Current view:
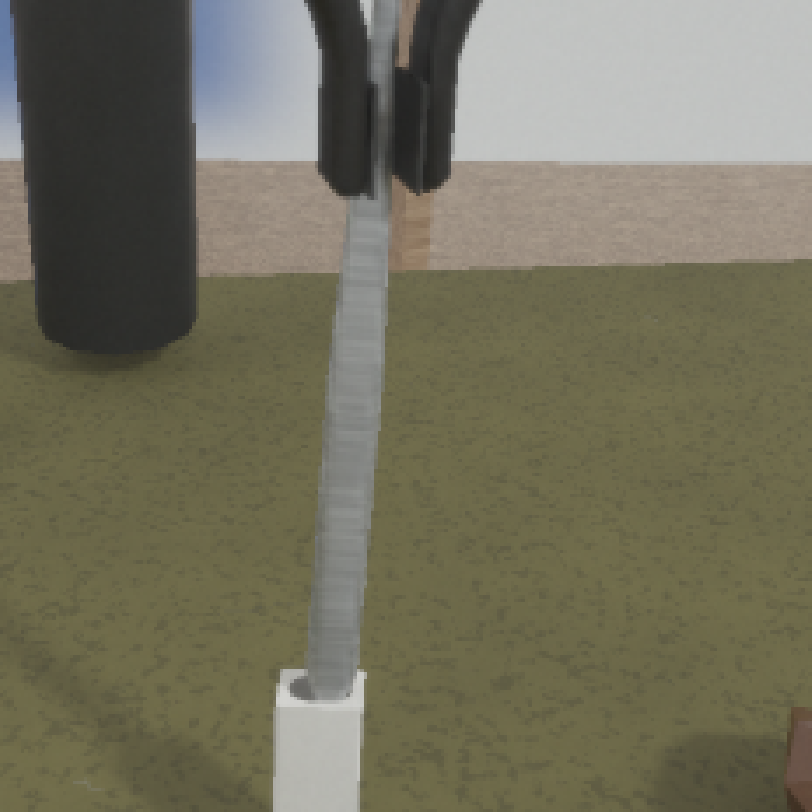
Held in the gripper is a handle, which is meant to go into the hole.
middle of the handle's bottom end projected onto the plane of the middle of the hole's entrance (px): [329, 697]
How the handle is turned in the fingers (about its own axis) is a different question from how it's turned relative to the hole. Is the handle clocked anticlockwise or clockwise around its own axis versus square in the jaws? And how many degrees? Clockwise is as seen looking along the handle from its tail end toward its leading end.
Can't tell exactly from this view: somewhere between 44.0° clockwise and 16.0° clockwise. I'd look again from closer, or from another side.
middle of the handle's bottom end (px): [329, 695]
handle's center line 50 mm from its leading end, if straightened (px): [341, 402]
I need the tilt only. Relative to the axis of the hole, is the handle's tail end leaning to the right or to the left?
right
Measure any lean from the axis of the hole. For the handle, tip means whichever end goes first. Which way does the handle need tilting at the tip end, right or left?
Right
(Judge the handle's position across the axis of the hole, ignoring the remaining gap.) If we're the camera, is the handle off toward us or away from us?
toward us
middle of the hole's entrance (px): [321, 688]
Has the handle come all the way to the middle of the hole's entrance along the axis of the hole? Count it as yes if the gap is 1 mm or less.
yes
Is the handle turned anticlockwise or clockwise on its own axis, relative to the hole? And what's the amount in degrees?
Can't tell exactly from this view: somewhere between 16.0° clockwise and 12.0° anticlockwise. I'd look again from closer, or from another side.
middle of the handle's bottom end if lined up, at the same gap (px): [321, 687]
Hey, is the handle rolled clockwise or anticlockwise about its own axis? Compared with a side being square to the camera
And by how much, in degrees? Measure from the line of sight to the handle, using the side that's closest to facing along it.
Unclear from this view: probably between 8.0° clockwise and 21.0° anticlockwise. I'd look again from closer, or from another side.
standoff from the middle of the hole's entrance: 0.2 mm
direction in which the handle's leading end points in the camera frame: [-0.11, 0.95, 0.31]
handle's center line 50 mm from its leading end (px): [353, 403]
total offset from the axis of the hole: 2.7 mm
